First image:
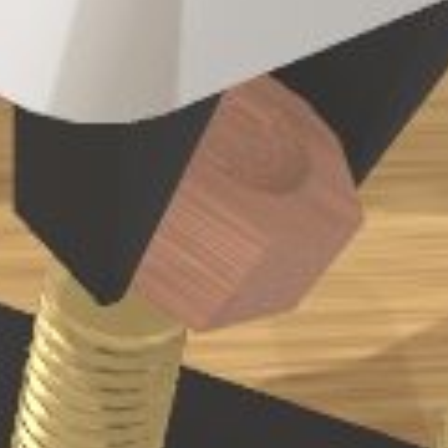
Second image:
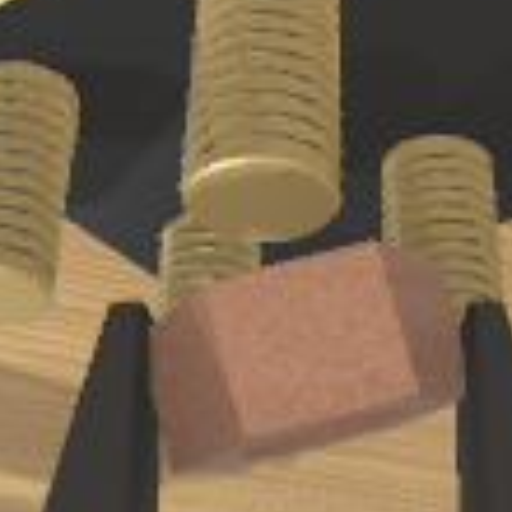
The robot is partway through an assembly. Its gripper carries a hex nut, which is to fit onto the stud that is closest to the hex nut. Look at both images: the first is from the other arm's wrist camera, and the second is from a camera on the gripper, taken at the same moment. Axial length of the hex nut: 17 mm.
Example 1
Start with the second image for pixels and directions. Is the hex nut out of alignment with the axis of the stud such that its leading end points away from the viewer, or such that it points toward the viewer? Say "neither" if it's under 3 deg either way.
Toward
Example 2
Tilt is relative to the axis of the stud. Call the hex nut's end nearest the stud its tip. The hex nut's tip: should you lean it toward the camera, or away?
away
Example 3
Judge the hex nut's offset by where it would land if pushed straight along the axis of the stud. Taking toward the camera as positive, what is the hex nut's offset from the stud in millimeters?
-2.7 mm
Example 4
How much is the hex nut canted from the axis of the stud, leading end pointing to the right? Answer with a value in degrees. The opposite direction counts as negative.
-16
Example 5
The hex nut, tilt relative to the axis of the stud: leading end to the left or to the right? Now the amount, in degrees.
Left, 16 deg
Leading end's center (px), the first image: (169, 227)
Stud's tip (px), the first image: (119, 289)
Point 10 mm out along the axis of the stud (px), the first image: (131, 229)
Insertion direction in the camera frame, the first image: [-0.12, 0.80, 0.59]
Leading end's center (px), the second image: (289, 295)
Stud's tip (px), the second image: (259, 205)
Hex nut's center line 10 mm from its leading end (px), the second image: (310, 376)
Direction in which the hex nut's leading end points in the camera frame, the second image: [-0.26, -0.95, 0.15]
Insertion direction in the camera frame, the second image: [0.00, -0.92, 0.39]
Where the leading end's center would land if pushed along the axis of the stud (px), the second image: (290, 217)
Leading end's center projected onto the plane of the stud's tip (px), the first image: (155, 292)
